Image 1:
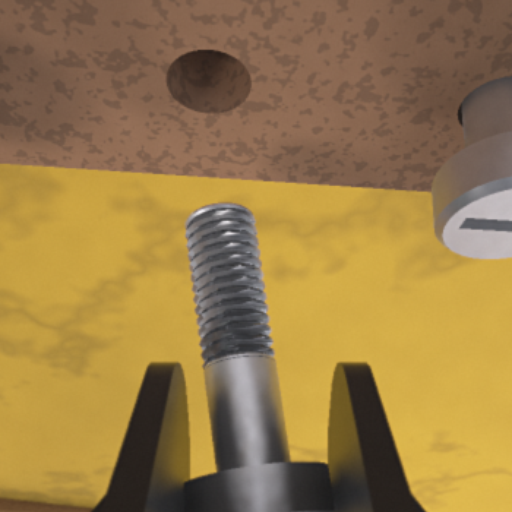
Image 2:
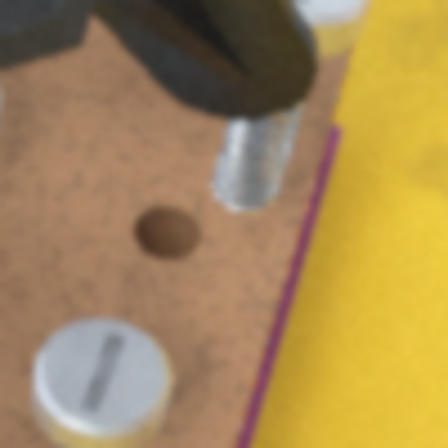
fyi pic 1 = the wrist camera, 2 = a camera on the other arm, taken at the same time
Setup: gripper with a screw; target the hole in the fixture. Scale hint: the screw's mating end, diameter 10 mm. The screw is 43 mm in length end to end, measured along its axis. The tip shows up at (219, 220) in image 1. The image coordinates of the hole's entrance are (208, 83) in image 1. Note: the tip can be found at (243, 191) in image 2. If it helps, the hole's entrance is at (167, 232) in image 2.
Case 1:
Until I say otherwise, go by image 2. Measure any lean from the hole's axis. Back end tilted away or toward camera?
away
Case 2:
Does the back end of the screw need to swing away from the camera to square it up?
No
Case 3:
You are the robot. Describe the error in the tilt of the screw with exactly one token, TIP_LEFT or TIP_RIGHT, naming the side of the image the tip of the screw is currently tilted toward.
TIP_LEFT
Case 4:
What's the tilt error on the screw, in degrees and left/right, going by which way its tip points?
2° left
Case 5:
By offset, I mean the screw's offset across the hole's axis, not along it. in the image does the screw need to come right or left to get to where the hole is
left
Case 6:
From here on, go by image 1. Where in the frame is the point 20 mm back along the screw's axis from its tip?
(238, 357)
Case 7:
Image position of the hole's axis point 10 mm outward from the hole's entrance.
(207, 151)
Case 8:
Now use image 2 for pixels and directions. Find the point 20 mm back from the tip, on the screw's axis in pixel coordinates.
(271, 95)
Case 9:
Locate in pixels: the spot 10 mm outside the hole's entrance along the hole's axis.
(174, 194)
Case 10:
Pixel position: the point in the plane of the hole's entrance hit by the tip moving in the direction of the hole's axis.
(231, 241)
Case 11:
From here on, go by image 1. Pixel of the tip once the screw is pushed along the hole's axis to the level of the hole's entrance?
(220, 137)
